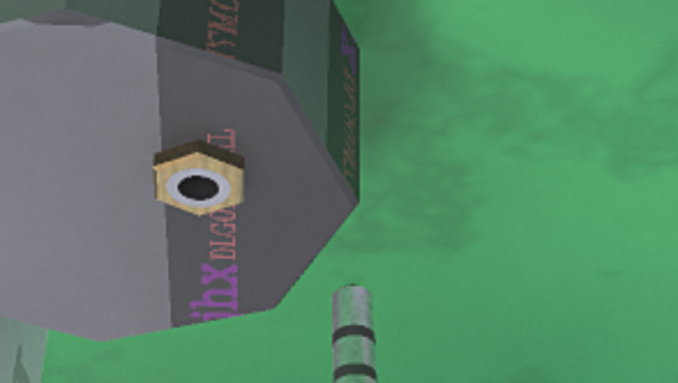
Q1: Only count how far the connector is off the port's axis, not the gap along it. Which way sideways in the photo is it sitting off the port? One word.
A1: right
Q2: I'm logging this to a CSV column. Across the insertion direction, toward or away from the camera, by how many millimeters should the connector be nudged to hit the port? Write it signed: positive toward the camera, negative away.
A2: -11.3
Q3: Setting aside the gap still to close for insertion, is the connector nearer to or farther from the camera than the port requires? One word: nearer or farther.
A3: nearer
